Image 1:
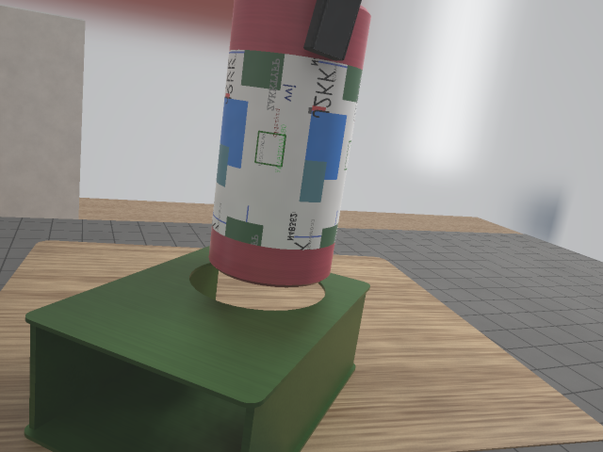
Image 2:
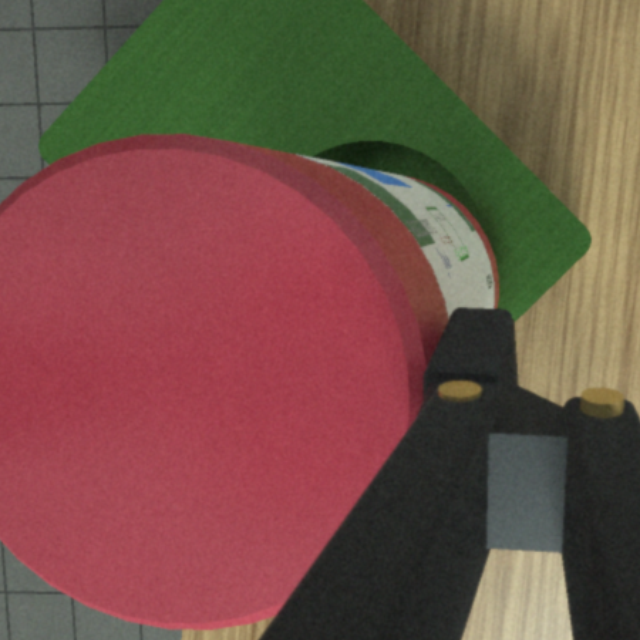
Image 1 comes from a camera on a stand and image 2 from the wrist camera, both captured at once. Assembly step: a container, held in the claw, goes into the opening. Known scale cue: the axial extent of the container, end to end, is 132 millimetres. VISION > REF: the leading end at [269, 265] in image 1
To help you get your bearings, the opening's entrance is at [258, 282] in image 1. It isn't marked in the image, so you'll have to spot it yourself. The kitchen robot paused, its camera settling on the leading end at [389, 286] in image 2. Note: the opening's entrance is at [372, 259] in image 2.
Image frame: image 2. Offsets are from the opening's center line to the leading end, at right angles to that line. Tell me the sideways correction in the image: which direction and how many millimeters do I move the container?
Left, 6.5 mm
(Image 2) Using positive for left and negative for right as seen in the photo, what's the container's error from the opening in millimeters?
-6.5 mm
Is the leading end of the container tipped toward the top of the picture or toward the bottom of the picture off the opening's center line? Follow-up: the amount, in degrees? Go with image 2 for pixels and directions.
0°
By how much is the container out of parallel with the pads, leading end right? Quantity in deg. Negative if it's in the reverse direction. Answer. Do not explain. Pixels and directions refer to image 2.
0
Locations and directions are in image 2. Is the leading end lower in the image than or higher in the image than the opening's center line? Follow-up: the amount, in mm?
7.7 mm lower
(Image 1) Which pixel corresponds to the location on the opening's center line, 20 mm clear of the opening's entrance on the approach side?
[263, 245]
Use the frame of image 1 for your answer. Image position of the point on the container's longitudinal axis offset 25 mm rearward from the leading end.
[275, 221]
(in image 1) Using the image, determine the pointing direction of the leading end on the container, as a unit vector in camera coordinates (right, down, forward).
[-0.14, 0.96, 0.23]
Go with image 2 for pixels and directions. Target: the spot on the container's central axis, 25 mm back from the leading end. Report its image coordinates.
[369, 296]
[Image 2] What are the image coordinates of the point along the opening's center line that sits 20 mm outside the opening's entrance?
[355, 264]
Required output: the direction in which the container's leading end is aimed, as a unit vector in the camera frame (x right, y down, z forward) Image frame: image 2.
[0.05, -0.10, 0.99]
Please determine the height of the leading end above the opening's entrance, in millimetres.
6.6
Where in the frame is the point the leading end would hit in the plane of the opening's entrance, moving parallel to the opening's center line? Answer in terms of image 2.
[393, 284]
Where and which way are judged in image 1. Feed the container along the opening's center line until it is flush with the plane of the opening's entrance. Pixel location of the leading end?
[268, 277]
